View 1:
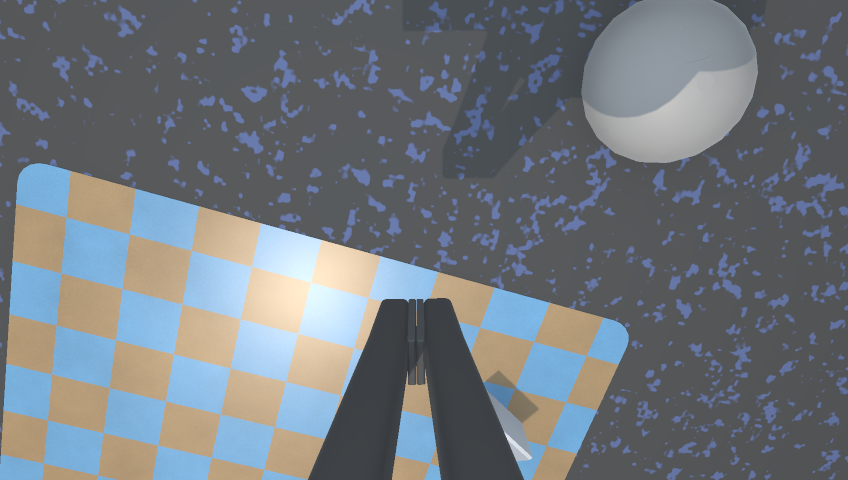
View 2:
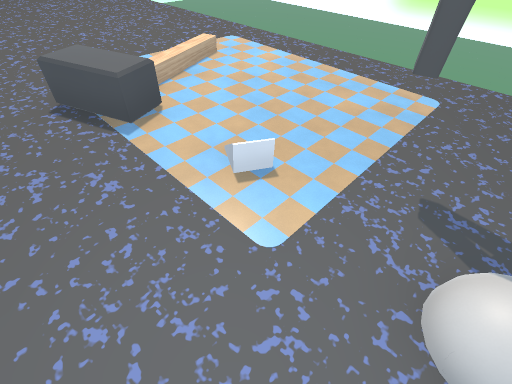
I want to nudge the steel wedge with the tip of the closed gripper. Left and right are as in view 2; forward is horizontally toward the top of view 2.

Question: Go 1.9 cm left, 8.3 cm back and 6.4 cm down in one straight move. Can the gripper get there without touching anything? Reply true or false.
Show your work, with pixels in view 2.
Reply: Path of the gripper's tip: [426, 70] to [406, 245]
Height above the table: 8.2 cm to 1.8 cm
Nothing is in the way.
Answer: true
